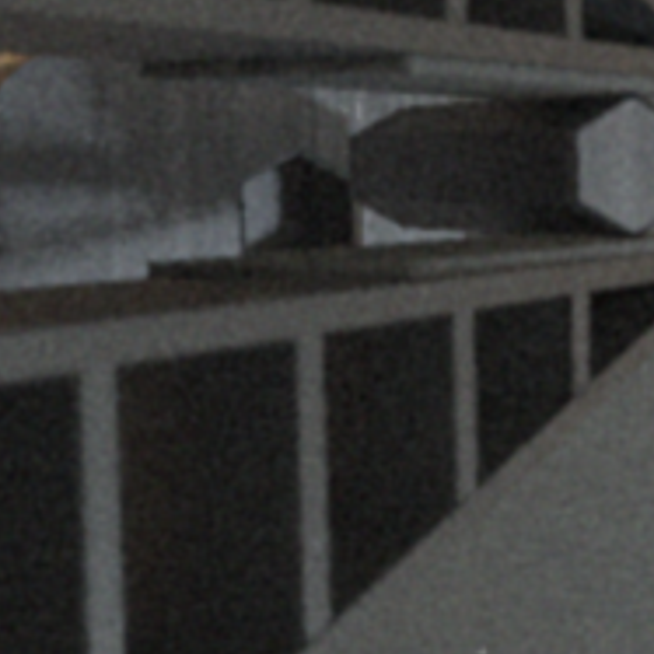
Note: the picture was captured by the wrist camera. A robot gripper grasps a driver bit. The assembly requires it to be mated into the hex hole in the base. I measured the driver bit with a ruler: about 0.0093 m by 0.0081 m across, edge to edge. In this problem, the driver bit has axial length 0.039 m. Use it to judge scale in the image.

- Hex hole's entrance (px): (302, 214)
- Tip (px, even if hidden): (399, 167)
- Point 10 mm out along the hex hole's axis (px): (344, 216)
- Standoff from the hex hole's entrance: 12.0 mm
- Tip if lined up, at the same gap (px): (353, 216)
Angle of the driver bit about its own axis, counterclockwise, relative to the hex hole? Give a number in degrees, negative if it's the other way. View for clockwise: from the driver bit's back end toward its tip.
0
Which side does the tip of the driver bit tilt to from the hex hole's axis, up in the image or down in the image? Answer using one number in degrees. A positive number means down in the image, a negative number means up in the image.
0
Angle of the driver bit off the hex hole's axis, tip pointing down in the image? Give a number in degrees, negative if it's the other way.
0
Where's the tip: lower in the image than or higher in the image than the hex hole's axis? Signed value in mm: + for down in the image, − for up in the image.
-3.7
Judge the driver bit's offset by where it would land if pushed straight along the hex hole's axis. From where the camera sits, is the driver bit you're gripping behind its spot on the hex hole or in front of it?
Behind
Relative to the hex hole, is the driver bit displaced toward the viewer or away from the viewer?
Away from the viewer
